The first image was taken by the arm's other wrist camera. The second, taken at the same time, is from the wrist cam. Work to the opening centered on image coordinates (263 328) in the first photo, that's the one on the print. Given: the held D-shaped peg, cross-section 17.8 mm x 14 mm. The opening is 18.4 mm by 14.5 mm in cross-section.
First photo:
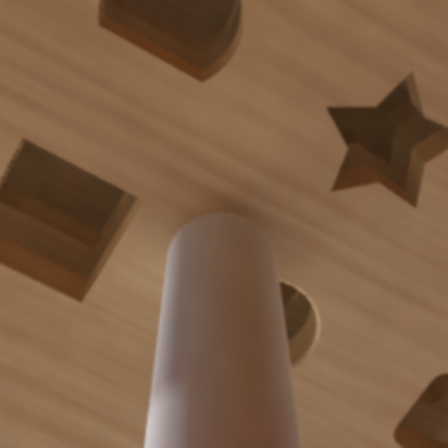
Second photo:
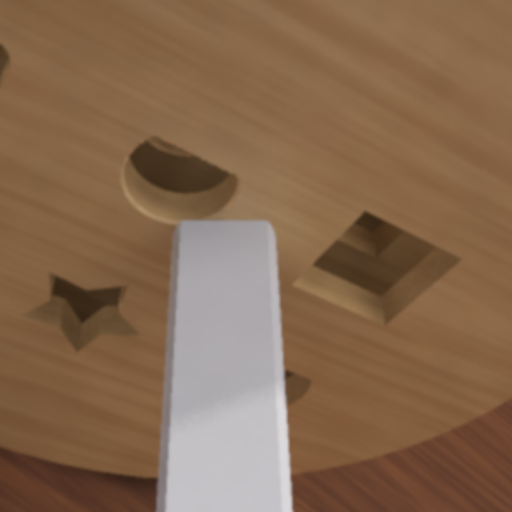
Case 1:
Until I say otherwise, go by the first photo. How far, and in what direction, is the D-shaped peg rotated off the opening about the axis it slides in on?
31.0 degrees counterclockwise
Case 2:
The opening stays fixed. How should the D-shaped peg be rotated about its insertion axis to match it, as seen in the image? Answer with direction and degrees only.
clockwise 31.0 degrees
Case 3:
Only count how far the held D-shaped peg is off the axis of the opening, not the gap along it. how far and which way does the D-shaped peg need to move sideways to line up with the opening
5.8 mm right
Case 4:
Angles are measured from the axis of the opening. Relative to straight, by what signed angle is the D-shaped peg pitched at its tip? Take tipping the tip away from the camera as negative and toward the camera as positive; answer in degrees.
+2.3°
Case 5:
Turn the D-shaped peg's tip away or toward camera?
away
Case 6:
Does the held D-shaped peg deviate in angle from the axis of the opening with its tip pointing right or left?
Right
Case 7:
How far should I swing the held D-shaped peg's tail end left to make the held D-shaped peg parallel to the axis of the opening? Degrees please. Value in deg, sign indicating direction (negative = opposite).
-1.5
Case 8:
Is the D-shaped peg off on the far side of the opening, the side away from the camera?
No
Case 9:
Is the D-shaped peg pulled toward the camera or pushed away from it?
pulled
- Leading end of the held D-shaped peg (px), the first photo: [221, 260]
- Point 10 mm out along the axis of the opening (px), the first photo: [268, 366]
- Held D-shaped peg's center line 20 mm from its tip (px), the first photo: [222, 338]
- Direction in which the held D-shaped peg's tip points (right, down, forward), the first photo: [-0.01, -0.32, 0.95]
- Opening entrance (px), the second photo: [180, 181]
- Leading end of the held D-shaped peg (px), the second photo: [224, 243]
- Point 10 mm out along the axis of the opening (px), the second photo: [176, 223]
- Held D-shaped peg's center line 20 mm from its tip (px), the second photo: [224, 329]
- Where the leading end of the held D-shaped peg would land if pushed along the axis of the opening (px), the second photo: [224, 241]
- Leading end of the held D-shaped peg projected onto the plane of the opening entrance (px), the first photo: [221, 259]
